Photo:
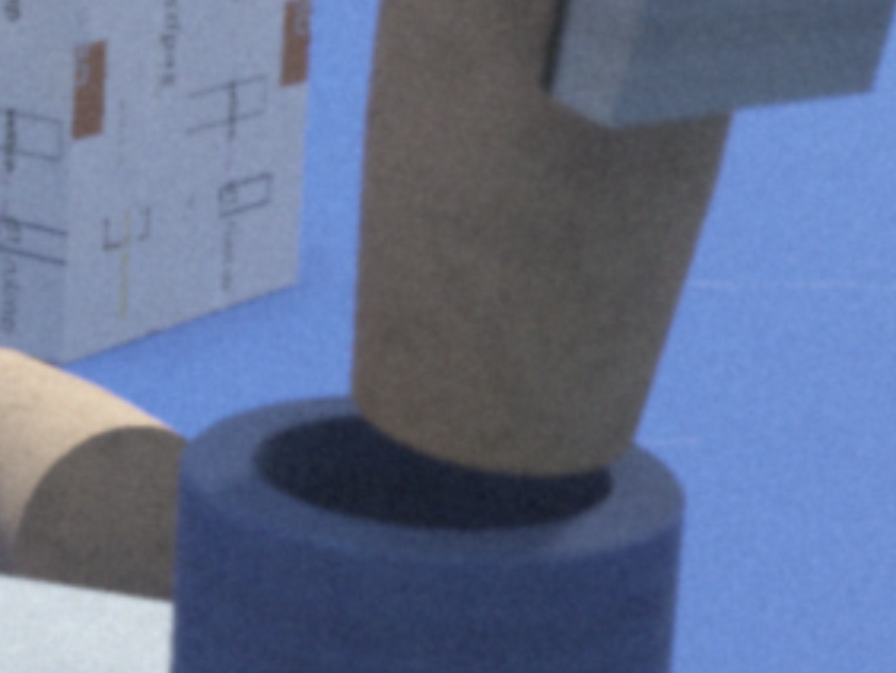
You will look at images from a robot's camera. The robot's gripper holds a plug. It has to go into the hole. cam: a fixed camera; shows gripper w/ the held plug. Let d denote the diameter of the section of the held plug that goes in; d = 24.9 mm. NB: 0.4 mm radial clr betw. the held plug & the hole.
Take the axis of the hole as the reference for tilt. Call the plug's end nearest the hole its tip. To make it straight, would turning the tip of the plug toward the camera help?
Yes
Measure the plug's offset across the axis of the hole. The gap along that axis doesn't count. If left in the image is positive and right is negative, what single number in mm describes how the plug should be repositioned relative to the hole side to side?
+4.0 mm
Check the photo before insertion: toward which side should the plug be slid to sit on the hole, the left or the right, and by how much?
The left, 4.0 mm
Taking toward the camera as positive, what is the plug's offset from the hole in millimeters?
-3.9 mm
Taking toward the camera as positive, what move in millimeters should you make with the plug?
3.9 mm
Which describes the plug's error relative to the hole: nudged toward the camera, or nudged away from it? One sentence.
It's nudged away from the camera.
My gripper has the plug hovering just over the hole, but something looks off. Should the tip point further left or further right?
Further right.
